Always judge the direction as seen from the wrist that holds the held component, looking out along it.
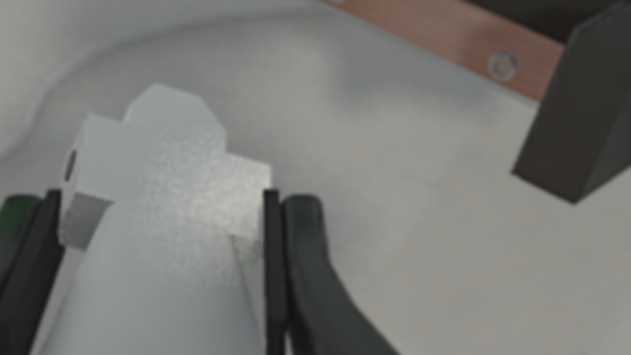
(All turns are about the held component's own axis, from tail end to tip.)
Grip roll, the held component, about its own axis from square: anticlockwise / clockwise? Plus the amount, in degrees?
Clockwise, 22°
